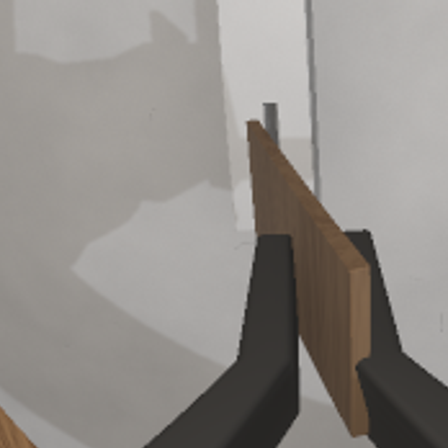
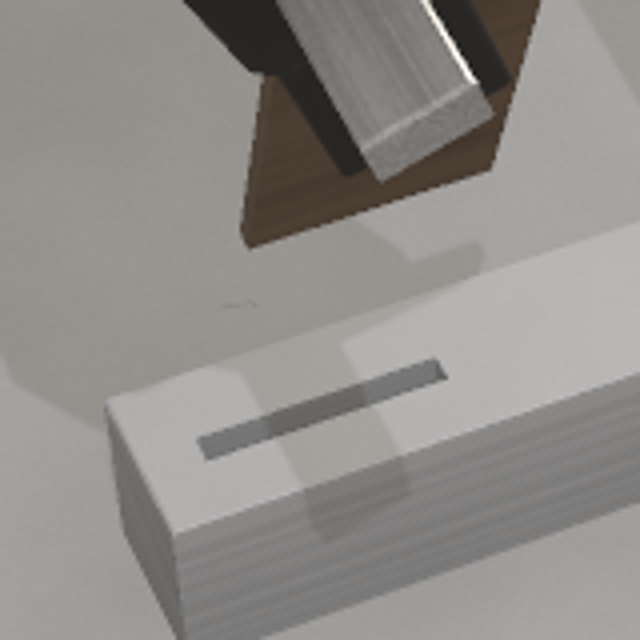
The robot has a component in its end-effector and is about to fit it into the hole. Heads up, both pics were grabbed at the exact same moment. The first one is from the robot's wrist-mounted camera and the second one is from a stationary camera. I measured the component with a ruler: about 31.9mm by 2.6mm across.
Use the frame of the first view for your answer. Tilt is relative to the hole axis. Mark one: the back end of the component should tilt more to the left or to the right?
left
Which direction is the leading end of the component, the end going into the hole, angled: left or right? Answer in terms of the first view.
left
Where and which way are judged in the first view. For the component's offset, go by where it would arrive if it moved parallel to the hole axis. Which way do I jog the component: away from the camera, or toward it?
away
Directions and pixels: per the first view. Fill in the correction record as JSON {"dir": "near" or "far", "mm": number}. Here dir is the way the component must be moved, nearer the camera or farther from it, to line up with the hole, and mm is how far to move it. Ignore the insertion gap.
{"dir": "far", "mm": 7.1}
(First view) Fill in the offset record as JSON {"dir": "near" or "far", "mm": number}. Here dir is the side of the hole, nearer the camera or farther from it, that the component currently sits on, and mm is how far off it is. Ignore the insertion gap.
{"dir": "near", "mm": 7.1}
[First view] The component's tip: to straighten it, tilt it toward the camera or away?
Toward, by 8°.
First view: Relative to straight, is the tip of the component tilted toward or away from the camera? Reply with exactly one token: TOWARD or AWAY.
AWAY
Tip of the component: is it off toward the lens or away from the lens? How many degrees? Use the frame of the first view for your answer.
Away from the lens, 8°
